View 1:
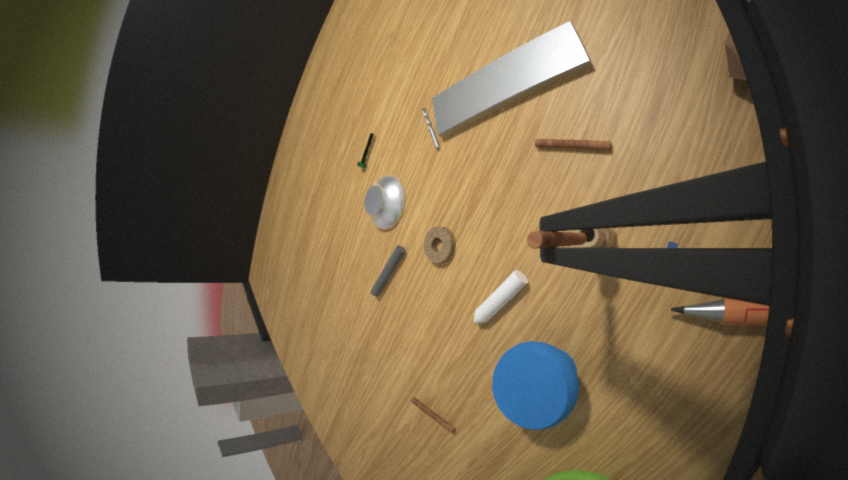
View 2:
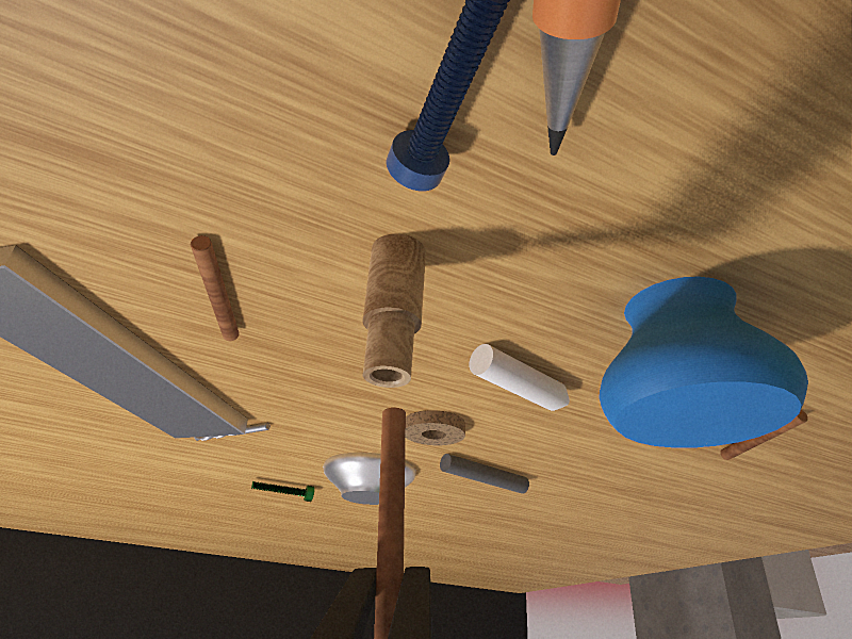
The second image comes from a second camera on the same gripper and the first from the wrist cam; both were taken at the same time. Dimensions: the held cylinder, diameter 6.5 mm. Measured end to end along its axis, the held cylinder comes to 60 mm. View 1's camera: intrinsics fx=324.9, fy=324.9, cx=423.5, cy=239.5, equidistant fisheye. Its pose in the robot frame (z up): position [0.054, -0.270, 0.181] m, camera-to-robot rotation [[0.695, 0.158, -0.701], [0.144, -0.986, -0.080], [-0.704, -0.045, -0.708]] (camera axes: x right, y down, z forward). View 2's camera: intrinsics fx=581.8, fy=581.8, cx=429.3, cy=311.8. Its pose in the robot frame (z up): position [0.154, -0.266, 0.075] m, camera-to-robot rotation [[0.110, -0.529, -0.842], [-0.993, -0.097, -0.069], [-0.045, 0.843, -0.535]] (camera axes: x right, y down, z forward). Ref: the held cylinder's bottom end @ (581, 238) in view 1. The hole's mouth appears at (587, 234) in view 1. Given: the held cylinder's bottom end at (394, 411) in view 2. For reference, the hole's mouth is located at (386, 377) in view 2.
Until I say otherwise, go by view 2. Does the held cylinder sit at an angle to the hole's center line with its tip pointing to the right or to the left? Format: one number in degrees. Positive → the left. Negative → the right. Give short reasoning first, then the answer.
Tip at (394, 411)
50 mm back along its center line: (389, 612)
If it were straight, that would be at (377, 612)
The difference has a component of 11.7 px to the right
At about 4.3 px/mm, that's 11.7 / 4.3 = 2.7 mm
Its tail end leans asin(2.7 / 50) = 3° that way, so its tip points to the left
Answer: 3
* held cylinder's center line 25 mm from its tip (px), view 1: (565, 239)
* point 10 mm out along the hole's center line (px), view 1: (582, 233)
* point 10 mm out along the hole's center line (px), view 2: (383, 409)
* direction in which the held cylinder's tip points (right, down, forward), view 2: [-0.01, -0.84, 0.54]
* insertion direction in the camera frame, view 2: [0.05, -0.84, 0.54]
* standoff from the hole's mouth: 10.4 mm
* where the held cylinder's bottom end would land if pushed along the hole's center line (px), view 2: (396, 377)
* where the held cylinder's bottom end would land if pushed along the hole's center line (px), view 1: (586, 239)
